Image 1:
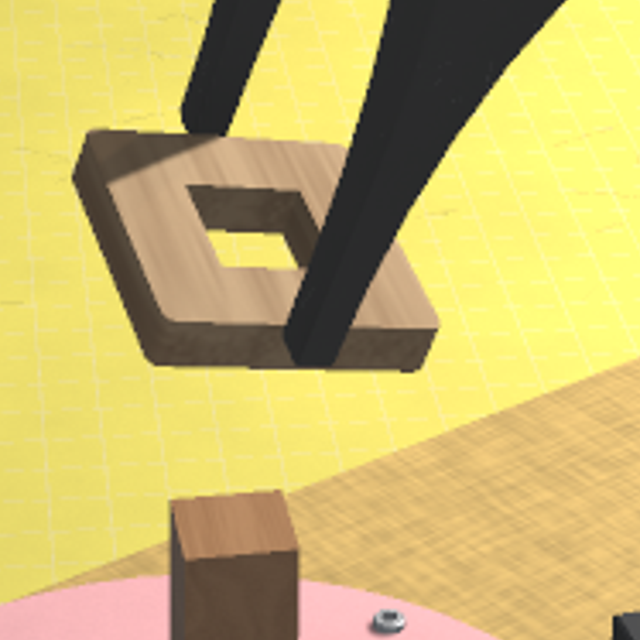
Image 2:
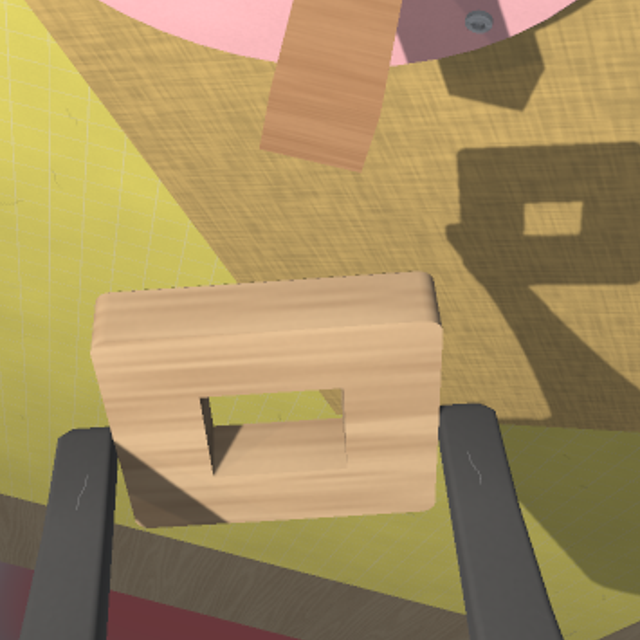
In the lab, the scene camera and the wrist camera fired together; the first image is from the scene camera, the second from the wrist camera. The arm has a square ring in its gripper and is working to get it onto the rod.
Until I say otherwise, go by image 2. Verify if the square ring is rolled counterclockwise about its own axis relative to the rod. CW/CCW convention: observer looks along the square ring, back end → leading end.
Yes
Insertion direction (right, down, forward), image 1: [-0.04, 0.95, 0.32]
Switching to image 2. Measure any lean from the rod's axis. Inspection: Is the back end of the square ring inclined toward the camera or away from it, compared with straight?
The back end is inclined 16° toward the camera.
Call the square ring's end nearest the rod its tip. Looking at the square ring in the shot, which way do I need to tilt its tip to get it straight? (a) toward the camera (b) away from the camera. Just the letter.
a
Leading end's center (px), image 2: [273, 382]
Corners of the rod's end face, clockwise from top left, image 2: [270, 89], [380, 115], [361, 173], [259, 149]
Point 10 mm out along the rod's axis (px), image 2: [303, 195]
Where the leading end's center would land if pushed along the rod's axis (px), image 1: [241, 529]
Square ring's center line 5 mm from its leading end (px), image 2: [275, 418]
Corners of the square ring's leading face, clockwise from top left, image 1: [67, 172], [329, 187], [425, 374], [147, 368]
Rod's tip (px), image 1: [234, 523]
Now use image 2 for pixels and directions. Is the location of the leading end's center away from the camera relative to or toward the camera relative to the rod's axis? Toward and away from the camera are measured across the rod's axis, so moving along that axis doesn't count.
Toward
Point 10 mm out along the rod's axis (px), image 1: [234, 454]
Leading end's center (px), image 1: [244, 272]
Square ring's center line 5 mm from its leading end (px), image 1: [256, 240]
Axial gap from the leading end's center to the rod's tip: 36.3 mm
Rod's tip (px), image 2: [317, 132]
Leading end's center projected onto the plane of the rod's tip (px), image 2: [328, 132]
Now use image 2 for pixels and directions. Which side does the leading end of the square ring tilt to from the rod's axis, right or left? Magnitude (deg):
Left, 12 deg
